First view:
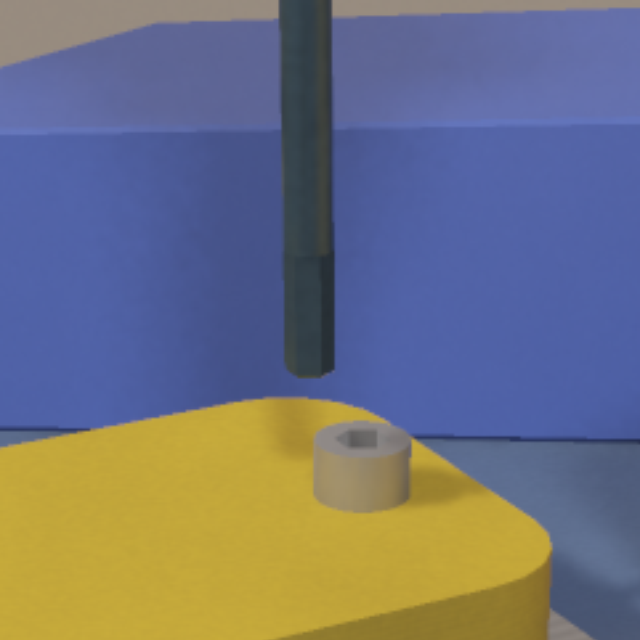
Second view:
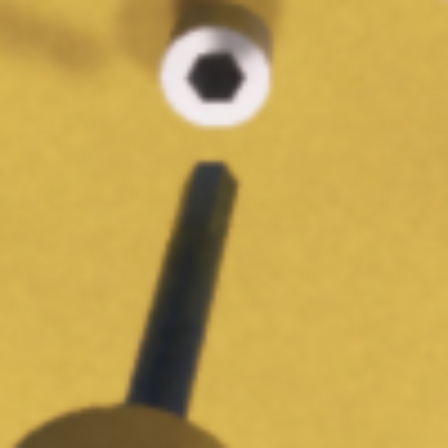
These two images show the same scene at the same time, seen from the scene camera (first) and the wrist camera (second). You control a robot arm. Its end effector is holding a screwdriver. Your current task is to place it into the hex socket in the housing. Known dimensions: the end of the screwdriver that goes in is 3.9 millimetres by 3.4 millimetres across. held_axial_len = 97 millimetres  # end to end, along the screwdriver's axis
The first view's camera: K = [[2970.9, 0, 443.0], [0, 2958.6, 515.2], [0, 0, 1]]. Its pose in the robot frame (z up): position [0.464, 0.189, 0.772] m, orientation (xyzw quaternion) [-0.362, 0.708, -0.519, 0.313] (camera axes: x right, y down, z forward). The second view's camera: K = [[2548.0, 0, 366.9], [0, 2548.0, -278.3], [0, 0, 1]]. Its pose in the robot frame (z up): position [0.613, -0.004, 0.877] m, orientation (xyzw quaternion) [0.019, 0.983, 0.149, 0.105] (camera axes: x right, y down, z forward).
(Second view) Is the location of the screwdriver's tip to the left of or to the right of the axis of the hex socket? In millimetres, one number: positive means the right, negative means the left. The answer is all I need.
1.1

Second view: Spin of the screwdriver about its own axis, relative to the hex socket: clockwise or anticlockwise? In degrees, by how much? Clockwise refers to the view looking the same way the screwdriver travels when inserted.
1° clockwise

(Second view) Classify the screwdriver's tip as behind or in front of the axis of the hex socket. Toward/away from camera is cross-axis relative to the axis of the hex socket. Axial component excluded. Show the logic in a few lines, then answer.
The second view: tip at (211, 181), hex socket at (215, 77)
The first view: tip at (310, 371), hex socket at (362, 439)
Let g be the gap along the axis, d the offset away from the second view's camera, and s the offset to the right in the second view
s ≈ 1.1 mm
In the second view it looks 7.1 mm out along the axis: 0.43 g + 0.9 d - 0.01 s = 7.1
In the first view it looks 5.2 mm out along the axis: 0.92 g - 0.11 d - 0.37 s = 5.2
Solving: g = 6.7 mm, d = 4.7 mm
=> behind
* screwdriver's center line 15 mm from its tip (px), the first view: (307, 186)
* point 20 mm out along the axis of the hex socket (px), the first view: (365, 199)
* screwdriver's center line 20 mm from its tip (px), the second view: (174, 332)
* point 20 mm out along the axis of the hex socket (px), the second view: (189, 211)
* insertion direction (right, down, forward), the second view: [0.03, -0.30, 0.95]
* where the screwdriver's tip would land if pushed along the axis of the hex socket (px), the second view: (219, 138)
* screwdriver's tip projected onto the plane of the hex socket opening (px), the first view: (309, 450)
